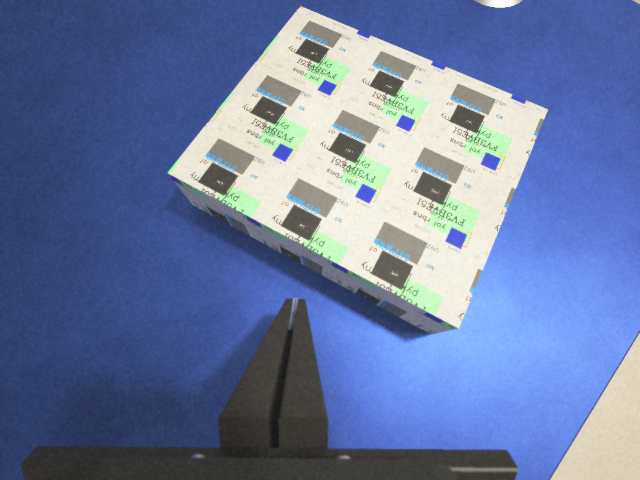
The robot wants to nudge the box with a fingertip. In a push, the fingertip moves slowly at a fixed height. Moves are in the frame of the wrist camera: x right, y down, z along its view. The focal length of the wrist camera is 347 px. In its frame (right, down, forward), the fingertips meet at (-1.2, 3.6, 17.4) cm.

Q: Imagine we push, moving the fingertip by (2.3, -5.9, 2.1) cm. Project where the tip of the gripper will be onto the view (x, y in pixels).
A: (339, 198)

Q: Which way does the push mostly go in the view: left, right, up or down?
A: up

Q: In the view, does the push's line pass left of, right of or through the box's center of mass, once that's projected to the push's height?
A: Through it

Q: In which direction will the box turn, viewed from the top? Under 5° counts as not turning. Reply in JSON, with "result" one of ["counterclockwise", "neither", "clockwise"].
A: {"result": "neither"}
